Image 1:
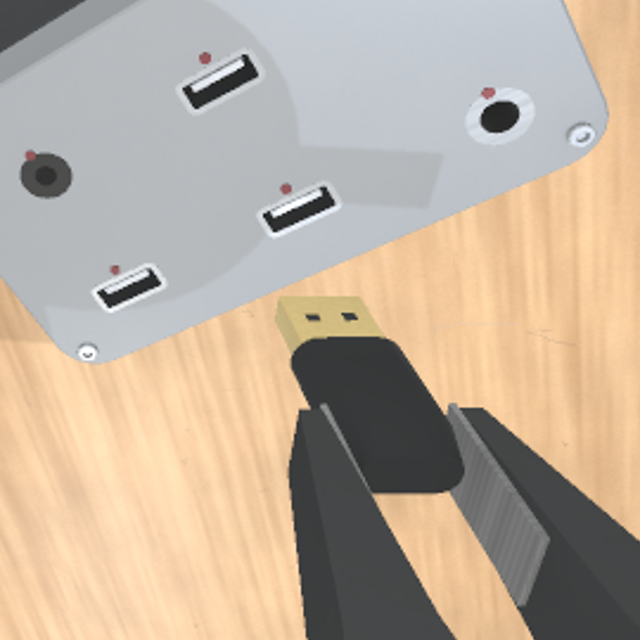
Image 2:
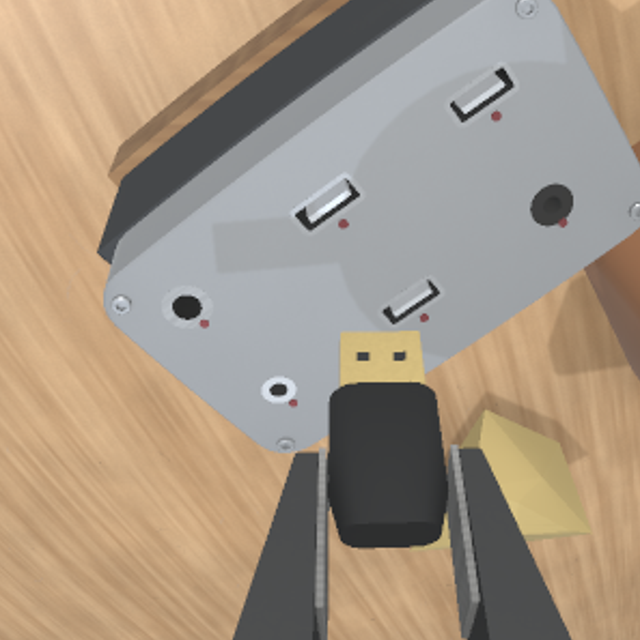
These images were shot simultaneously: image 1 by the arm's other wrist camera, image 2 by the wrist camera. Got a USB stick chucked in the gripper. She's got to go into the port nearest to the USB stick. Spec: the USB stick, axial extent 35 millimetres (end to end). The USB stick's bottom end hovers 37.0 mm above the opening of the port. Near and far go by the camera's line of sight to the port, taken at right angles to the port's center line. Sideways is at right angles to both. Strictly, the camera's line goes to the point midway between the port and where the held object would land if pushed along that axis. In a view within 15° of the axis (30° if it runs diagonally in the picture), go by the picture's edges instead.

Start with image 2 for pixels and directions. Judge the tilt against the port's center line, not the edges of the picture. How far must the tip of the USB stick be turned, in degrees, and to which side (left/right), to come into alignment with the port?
9 degrees, left

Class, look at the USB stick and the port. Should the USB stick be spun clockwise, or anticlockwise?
anticlockwise

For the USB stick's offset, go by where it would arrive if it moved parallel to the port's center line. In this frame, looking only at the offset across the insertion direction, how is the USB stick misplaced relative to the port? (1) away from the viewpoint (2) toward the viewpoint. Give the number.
1

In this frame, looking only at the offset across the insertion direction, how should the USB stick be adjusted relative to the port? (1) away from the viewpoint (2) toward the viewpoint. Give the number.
2

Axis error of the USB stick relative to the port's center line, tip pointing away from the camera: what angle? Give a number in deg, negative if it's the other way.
-3

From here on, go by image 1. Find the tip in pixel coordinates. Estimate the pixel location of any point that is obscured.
[316, 308]

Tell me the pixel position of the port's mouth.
[298, 209]

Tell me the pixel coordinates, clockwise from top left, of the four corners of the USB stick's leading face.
[278, 295], [359, 294], [354, 320], [274, 321]

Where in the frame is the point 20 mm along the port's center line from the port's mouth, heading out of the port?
[316, 272]

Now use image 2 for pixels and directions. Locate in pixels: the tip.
[379, 341]

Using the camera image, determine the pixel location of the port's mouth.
[327, 205]

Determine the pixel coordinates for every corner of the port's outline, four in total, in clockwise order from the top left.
[293, 214], [345, 177], [360, 195], [309, 232]

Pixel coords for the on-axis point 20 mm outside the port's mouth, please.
[341, 257]

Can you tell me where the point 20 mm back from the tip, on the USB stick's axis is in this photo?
[385, 442]

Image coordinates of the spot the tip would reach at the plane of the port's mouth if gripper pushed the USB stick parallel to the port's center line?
[345, 228]

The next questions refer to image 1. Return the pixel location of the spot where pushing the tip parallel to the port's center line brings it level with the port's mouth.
[284, 183]
